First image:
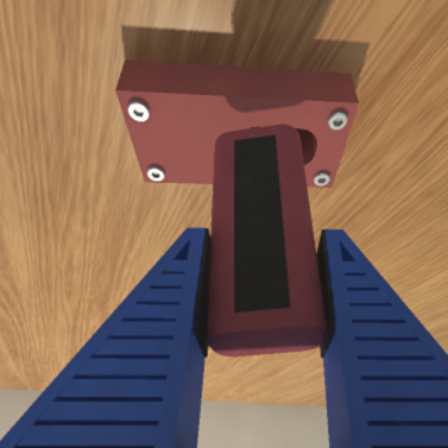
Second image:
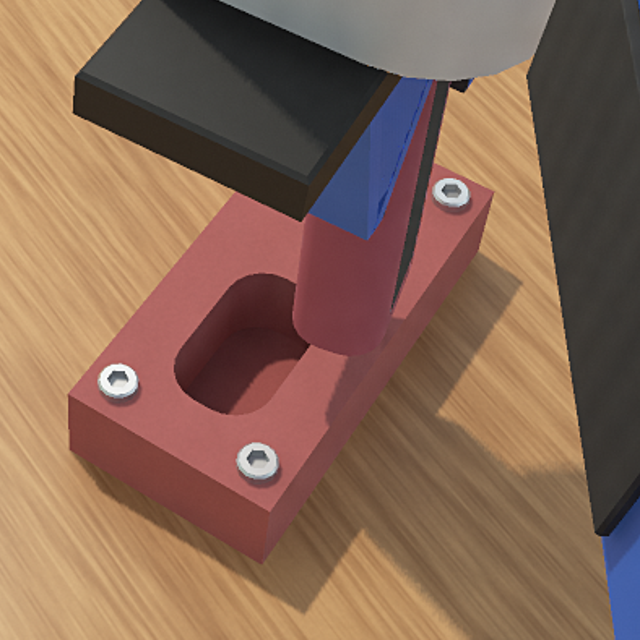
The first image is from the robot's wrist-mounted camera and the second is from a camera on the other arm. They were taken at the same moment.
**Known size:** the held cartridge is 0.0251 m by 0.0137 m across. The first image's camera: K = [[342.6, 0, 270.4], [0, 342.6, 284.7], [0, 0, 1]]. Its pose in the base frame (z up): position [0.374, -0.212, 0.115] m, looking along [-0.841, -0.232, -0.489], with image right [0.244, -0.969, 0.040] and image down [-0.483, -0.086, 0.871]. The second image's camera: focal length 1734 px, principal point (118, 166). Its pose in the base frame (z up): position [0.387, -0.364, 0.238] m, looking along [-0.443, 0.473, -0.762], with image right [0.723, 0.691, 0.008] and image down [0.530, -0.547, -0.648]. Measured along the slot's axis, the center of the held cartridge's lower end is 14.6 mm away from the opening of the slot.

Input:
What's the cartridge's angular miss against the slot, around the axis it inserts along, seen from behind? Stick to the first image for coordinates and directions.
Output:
11.4 degrees counterclockwise

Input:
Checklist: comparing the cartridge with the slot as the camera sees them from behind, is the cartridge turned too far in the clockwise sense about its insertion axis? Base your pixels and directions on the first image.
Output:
No

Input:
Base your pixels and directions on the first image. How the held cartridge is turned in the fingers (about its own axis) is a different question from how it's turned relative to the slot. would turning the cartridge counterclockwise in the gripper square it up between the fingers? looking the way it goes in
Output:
no

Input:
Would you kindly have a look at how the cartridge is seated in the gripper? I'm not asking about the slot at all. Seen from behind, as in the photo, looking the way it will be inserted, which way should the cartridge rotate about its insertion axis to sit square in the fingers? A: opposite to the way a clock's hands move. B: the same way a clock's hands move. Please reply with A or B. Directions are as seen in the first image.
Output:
B

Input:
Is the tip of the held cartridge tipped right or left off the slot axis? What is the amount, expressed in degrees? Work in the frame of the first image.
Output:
left, 0.6°

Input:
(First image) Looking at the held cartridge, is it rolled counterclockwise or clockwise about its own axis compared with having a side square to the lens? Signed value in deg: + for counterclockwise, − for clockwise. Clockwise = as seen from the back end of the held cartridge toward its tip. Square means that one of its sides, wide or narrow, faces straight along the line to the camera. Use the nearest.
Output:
6.4

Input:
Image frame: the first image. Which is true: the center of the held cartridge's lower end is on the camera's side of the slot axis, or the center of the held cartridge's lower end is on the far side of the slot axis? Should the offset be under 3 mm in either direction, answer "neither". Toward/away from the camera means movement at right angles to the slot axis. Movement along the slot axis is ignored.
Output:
camera's side

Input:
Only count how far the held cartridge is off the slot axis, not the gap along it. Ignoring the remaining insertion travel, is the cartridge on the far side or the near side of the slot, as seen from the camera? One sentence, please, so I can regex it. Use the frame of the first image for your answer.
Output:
It is on the near side.
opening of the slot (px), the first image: (277, 148)
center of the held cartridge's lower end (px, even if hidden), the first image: (257, 146)
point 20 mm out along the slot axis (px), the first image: (280, 190)
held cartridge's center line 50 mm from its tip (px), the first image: (265, 296)
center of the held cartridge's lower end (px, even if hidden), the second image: (352, 289)
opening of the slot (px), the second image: (249, 341)
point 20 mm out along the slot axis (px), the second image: (258, 264)
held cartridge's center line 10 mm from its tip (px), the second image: (359, 249)
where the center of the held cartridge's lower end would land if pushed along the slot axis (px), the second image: (342, 345)
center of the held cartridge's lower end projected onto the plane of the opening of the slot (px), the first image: (257, 115)
